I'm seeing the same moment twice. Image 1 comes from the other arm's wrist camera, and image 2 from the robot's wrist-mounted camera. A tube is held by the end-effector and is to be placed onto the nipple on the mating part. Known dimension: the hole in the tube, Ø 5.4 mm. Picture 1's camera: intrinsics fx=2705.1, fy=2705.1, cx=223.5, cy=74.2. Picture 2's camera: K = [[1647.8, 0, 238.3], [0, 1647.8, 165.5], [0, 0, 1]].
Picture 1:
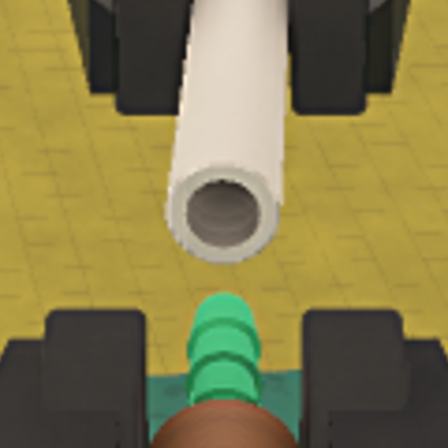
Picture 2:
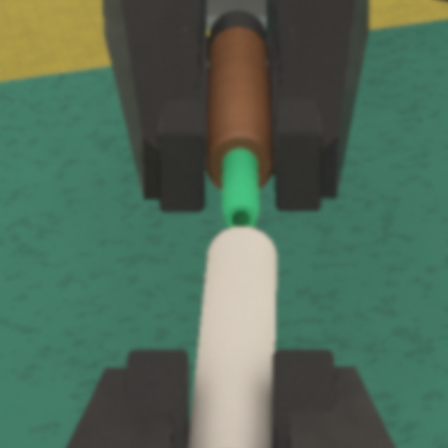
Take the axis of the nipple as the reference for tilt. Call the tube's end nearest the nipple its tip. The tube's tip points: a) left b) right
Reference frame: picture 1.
a

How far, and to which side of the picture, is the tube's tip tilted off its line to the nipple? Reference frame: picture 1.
2° to the left

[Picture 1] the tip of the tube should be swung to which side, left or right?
right

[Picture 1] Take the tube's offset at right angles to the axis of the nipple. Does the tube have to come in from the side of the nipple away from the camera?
No

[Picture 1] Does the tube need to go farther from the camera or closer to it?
Farther from the camera, by 1 mm.

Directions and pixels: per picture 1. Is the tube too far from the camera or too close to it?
Too close to the camera, by 1 mm.
